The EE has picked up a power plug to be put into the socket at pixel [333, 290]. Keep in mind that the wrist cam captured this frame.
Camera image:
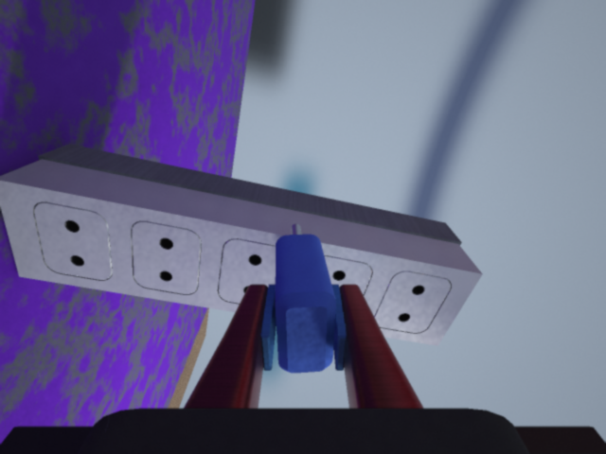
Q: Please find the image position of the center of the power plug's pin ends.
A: (295, 246)
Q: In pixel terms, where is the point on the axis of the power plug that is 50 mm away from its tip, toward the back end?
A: (304, 326)
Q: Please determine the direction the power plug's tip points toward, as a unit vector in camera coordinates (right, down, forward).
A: [-0.08, -0.45, 0.89]
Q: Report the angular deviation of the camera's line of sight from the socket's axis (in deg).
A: 40°
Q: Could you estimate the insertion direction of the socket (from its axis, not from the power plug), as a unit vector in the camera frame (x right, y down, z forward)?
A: [0.00, -0.49, 0.87]
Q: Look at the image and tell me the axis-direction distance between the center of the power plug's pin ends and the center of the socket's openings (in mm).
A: 1.9 mm
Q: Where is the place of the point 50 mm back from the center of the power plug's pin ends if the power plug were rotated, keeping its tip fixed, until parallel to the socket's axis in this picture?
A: (292, 331)
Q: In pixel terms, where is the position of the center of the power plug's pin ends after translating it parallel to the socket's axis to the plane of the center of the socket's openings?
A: (296, 244)
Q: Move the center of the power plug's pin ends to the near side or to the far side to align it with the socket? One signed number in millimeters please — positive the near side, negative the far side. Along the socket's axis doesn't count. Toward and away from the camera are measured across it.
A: -28.0
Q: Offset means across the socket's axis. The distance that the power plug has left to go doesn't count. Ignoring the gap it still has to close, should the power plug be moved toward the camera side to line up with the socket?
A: No
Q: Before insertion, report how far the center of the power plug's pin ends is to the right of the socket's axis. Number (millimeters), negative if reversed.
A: -16.9
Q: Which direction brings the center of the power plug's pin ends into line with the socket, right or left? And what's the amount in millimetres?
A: right, 16.9 mm
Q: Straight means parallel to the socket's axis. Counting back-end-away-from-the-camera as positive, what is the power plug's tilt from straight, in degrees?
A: -2 degrees
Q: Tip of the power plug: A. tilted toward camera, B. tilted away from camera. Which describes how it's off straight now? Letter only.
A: B
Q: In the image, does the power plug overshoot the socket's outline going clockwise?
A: No.
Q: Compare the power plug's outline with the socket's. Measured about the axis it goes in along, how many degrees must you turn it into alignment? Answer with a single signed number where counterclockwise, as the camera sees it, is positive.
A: -13 degrees
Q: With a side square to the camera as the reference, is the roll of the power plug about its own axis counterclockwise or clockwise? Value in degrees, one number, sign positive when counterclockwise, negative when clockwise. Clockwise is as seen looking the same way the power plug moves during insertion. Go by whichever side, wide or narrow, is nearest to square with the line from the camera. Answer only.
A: -5
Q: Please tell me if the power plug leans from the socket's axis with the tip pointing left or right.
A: left
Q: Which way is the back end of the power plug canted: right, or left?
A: It's canted right.
